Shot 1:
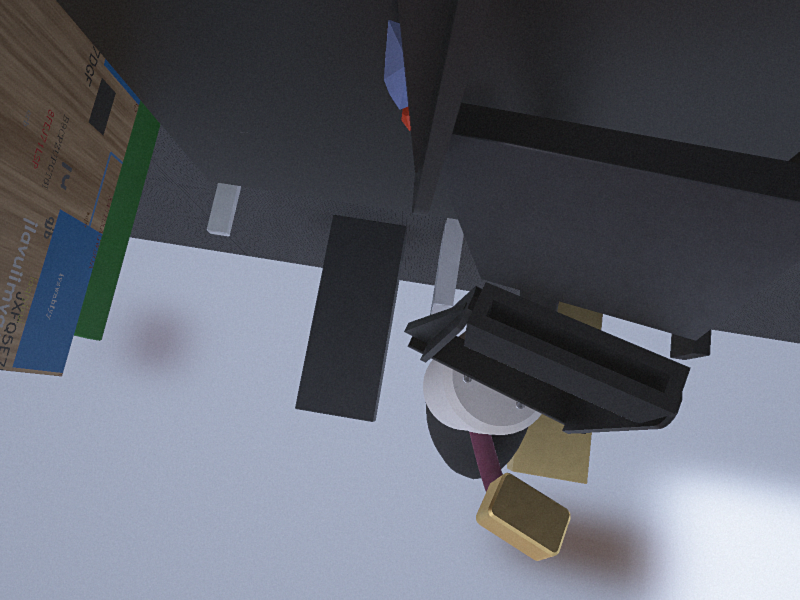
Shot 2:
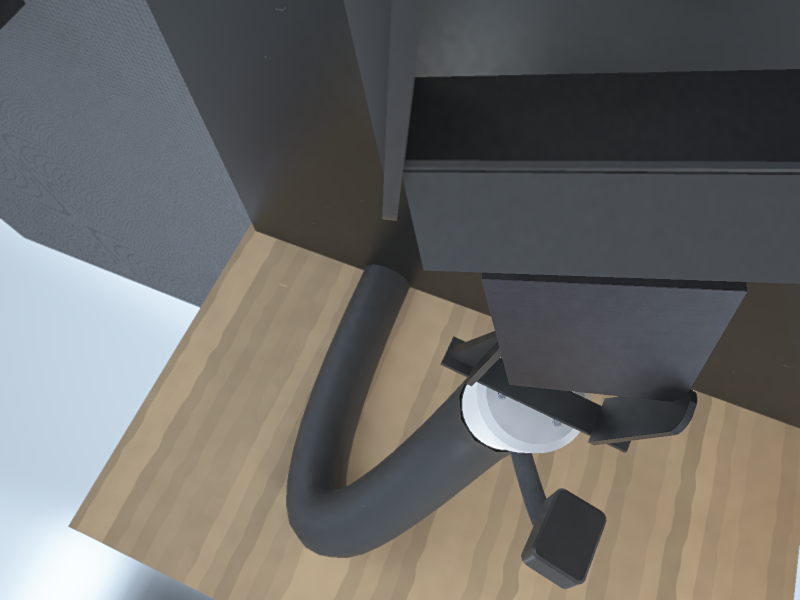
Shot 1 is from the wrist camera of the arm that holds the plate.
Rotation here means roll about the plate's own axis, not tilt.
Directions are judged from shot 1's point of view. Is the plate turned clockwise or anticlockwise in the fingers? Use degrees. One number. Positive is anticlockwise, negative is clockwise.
-15.2
